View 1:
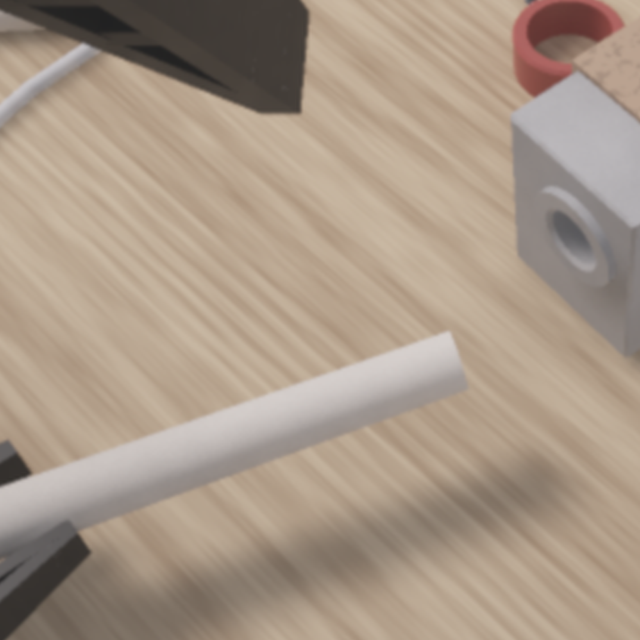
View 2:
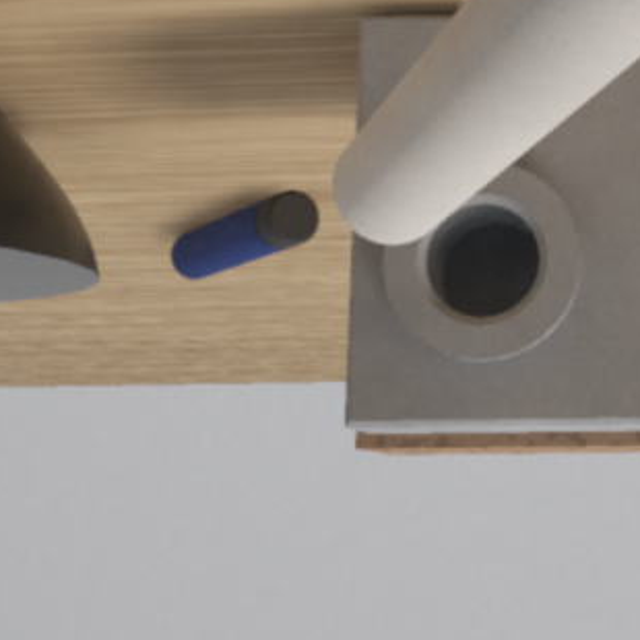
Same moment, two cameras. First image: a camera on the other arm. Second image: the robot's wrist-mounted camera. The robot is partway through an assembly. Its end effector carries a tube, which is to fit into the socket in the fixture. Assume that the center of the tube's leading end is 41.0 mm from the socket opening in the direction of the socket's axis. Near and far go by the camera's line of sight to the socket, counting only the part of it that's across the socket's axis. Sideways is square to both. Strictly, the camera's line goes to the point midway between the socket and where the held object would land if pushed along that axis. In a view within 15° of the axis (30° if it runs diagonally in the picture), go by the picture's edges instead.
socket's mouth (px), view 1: [570, 240]
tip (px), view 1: [458, 360]
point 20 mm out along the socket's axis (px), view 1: [508, 284]
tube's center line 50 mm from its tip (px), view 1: [244, 436]
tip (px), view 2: [391, 186]
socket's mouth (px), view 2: [481, 259]
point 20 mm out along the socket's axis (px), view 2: [465, 239]
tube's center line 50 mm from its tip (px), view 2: [498, 78]
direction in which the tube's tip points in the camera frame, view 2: [-0.36, 0.30, 0.89]
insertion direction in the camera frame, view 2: [0.00, 0.26, 0.96]
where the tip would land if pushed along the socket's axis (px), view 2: [436, 234]
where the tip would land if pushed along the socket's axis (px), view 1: [588, 264]
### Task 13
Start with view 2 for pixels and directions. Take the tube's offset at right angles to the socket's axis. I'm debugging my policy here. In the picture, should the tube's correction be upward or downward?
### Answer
Downward
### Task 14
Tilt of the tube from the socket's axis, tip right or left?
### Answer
left
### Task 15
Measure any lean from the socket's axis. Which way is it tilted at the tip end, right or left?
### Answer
left
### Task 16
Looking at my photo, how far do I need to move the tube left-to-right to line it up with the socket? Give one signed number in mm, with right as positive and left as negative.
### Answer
+6.8 mm
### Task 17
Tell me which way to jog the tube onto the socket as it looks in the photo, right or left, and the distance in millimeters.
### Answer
Right, 6.8 millimeters
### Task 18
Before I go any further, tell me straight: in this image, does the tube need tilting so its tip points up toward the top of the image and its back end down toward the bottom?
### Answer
Yes
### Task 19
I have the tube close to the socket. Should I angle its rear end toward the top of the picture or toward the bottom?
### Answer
Bottom
